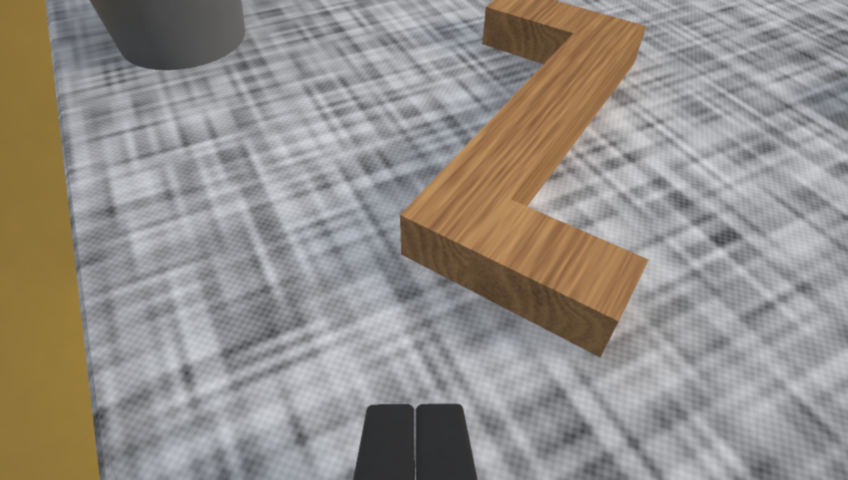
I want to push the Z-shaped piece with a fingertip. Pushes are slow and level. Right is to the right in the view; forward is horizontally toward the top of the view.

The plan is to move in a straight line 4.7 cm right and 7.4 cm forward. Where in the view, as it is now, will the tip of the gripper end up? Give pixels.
(575, 213)

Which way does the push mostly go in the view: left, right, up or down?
up

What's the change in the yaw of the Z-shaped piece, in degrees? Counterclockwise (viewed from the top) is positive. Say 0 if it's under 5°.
10

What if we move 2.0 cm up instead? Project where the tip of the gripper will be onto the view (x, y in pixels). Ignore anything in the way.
(415, 424)

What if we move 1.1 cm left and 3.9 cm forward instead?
(374, 308)

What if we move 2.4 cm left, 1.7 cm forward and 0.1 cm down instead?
(314, 389)
